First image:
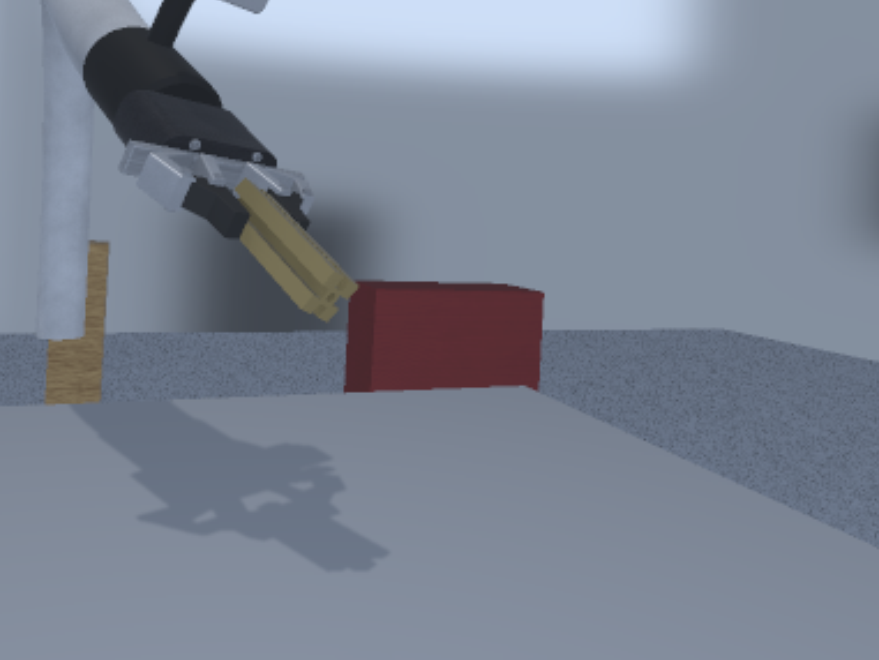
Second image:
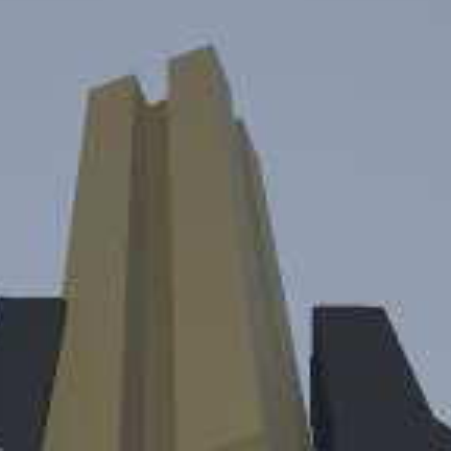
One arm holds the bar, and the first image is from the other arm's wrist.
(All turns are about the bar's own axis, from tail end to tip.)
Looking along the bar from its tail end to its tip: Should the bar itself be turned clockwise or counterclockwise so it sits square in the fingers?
Clockwise
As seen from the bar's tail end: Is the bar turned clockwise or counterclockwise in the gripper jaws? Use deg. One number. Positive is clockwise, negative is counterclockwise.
-22
